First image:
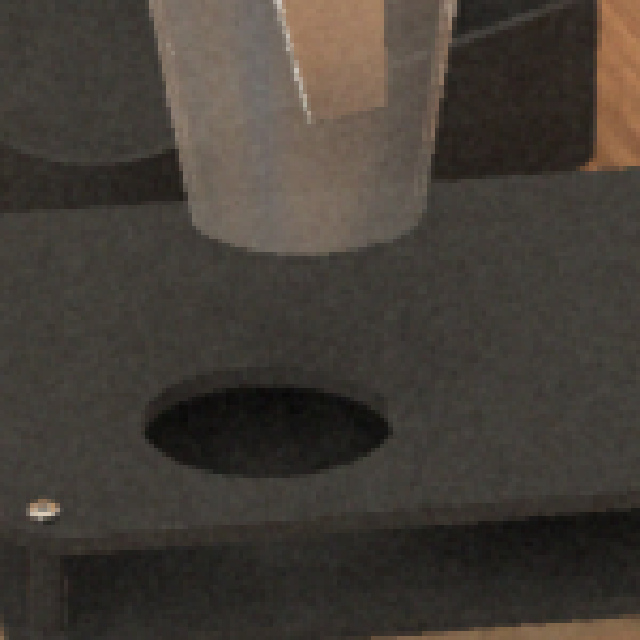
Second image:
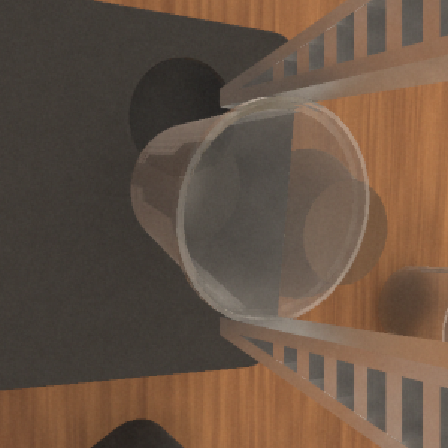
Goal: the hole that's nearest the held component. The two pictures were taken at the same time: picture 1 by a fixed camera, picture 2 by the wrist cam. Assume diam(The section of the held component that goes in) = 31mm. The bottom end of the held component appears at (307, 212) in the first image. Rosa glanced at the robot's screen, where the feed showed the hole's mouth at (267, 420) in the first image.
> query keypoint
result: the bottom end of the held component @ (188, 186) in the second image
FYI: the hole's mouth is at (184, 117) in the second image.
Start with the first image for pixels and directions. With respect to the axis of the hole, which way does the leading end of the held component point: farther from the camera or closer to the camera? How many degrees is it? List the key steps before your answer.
If it were straight, the held component would be seen about 66° from end-on
It's seen about 70° from end-on
Its tail end leans 70 - 66 = 4° farther from the camera, so its leading end points closer to the camera
=> 4 degrees closer

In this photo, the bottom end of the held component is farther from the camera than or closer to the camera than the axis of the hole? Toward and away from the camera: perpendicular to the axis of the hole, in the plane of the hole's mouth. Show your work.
The first image: leading end at (307, 212), hole at (267, 420)
The second image: leading end at (188, 186), hole at (184, 117)
Let g be the gap along the axis, d the offset away from the first image's camera, and s the offset to the right in the first image
s ≈ 5.5 mm
In the first image it looks 27.7 mm out along the axis: 0.9 g + 0.44 d = 27.7
In the second image it looks 17.0 mm across the axis (down is positive): 0.96 d - 0.28 s = 17.0
Solving: g = 21.3 mm, d = 19.3 mm
=> farther

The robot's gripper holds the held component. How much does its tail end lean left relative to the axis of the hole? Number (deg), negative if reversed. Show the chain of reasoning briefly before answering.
Leading end at (307, 212)
10 mm back along its center line: (305, 141)
If it were straight, that would be at (306, 143)
The difference has a component of 0.9 px left
At about 7.54 px/mm, that's 0.9 / 7.54 = 0.1 mm
Its tail end leans asin(0.1 / 10) = 1° that way, so its leading end points right
=> 1
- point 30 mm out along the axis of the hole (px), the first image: (265, 211)
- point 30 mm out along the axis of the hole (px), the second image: (241, 115)
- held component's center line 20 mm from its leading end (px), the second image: (229, 198)
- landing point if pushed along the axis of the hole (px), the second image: (152, 181)
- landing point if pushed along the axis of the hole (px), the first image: (308, 357)

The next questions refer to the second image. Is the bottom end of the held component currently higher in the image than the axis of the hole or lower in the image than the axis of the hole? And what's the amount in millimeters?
18.0 mm lower
